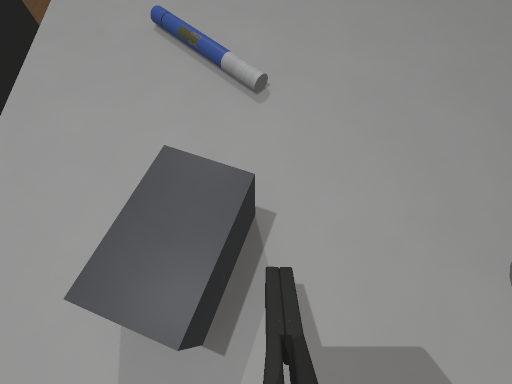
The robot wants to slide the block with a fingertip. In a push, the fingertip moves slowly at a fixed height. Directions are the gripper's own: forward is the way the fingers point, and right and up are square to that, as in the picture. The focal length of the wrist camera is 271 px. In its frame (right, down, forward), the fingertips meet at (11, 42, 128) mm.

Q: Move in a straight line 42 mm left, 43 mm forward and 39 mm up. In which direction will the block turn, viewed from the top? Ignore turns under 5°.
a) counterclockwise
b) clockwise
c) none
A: a

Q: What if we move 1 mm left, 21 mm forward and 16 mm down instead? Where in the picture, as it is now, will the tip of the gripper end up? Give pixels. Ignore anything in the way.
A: (272, 278)

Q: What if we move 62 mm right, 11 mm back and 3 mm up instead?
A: (426, 294)
